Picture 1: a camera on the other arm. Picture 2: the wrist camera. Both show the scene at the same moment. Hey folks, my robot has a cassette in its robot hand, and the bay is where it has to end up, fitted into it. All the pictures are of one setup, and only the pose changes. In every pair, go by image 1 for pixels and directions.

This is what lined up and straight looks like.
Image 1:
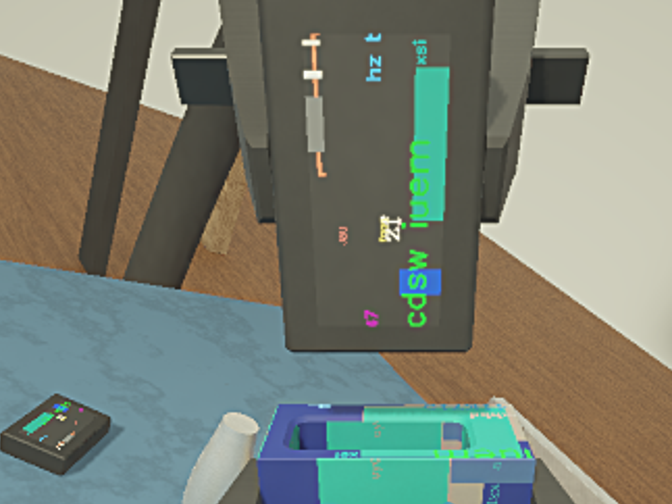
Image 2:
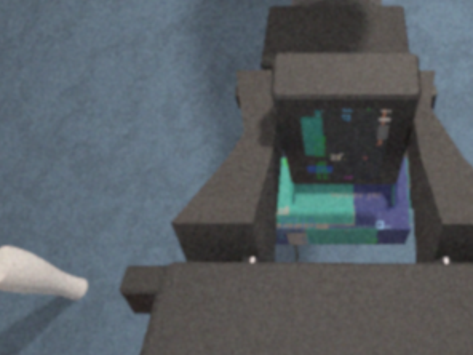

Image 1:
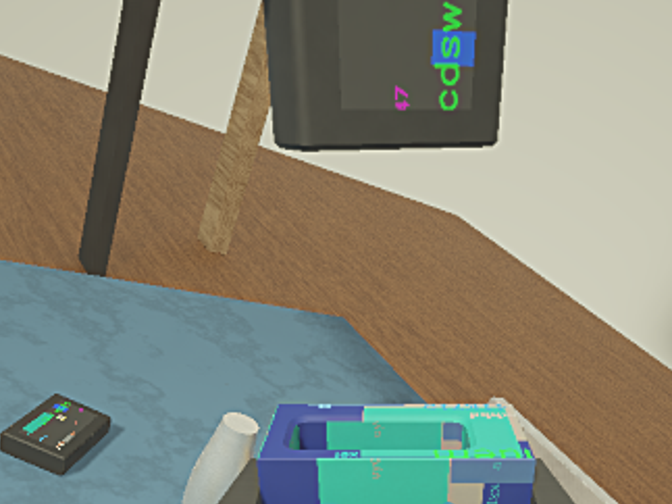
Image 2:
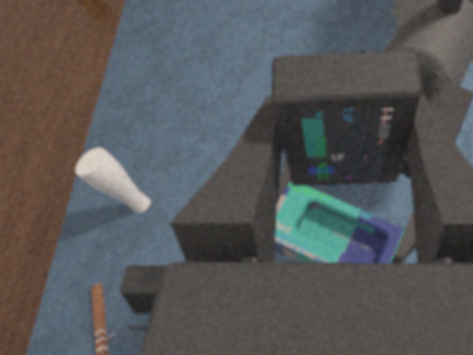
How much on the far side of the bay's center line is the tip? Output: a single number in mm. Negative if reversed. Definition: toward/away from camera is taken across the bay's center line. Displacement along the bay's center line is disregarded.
-5.6
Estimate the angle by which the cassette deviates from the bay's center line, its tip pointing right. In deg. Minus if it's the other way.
0.0
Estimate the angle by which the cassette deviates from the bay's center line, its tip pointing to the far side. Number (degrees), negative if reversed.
0.0
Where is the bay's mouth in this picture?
(379, 431)
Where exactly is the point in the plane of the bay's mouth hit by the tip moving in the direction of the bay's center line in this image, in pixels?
(388, 444)
